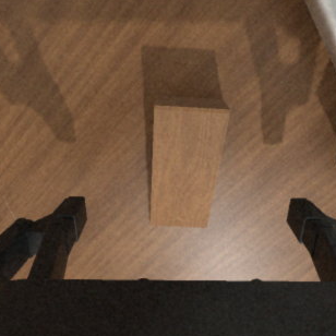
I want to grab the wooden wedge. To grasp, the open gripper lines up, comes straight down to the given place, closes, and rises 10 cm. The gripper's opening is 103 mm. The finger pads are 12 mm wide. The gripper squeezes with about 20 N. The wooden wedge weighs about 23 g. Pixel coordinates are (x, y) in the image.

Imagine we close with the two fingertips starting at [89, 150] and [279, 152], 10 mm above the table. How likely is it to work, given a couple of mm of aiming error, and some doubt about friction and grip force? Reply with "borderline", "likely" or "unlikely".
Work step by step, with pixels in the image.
Way in: clear.
The fingers overlap it by 8 mm from their tips.
Width at the pads: 35 mm
Once gripped, the pads press on it head-on.
Weight: about 23 g
Center of mass: [185, 154], 3 mm horizontally from the middle of where it's gripped
The pads can hold that.
Answer: likely
